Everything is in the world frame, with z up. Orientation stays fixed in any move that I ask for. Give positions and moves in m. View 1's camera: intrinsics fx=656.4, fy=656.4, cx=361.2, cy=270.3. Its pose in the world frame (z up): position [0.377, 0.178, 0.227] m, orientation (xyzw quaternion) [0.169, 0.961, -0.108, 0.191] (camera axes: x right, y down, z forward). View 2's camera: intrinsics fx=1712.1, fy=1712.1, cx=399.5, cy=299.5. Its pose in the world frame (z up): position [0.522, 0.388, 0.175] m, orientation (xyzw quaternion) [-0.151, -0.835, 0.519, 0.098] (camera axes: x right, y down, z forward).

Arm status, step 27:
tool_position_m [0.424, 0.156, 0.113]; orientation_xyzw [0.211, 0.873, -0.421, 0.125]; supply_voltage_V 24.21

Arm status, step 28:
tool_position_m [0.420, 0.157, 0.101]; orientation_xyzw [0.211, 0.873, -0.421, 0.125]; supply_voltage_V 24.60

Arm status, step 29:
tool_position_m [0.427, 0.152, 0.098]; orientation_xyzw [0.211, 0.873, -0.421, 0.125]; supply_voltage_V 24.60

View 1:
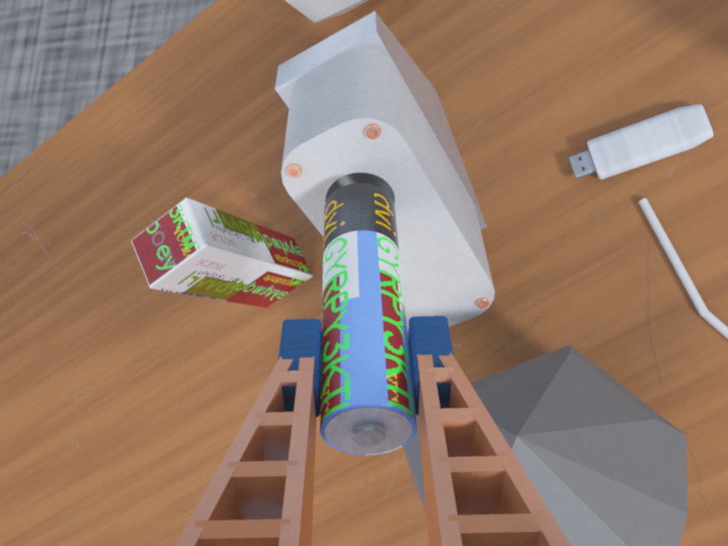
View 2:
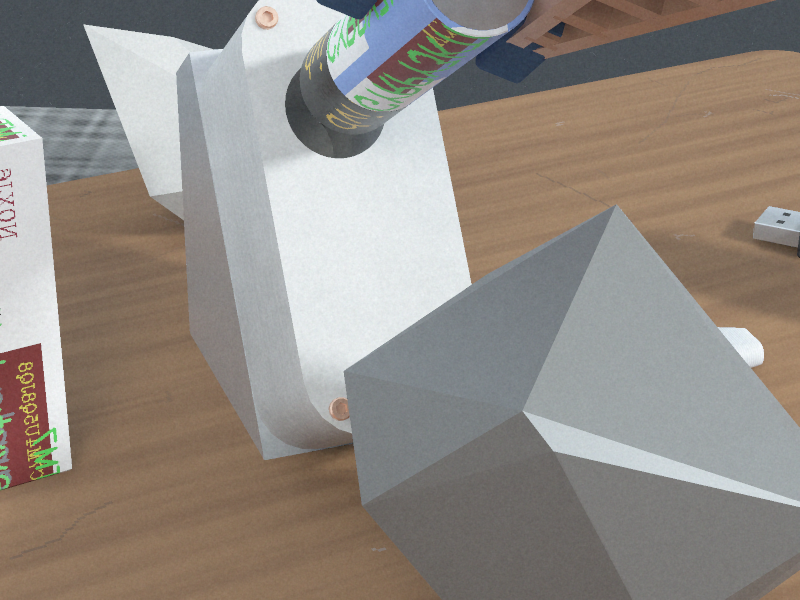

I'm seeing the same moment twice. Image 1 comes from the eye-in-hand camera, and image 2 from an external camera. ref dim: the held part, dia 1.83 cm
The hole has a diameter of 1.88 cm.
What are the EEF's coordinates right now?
[0.427, 0.152, 0.098]
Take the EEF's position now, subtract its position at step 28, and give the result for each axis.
[0.007, -0.005, -0.003]
